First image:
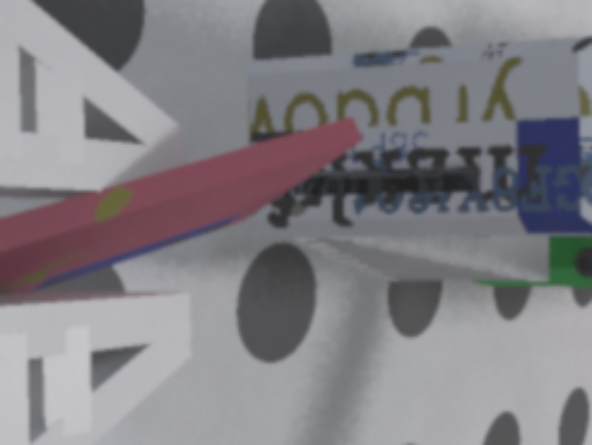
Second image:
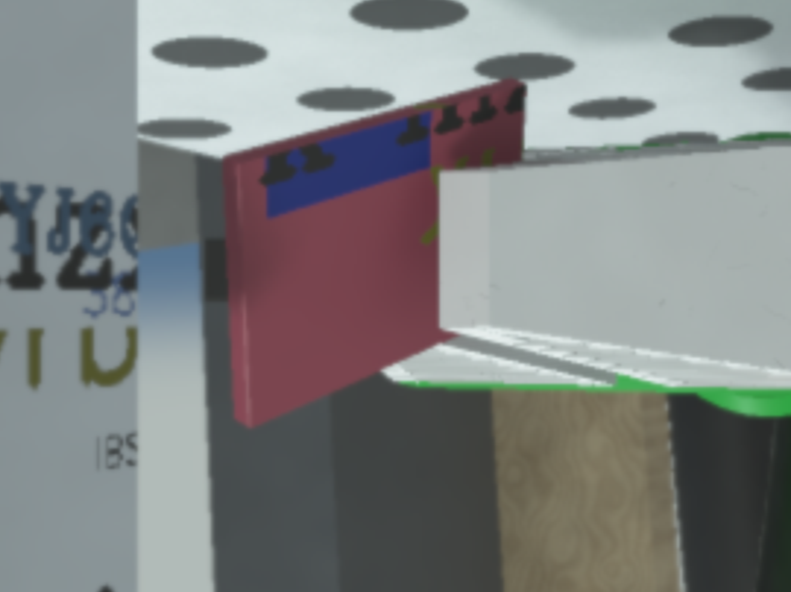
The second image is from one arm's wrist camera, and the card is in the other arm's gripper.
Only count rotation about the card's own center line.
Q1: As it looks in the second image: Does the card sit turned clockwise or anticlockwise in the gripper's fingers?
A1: Clockwise

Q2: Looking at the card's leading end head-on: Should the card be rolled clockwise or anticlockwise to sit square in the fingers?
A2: Anticlockwise

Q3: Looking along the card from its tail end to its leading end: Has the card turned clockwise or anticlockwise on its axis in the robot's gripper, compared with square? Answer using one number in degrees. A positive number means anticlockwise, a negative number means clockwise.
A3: 16
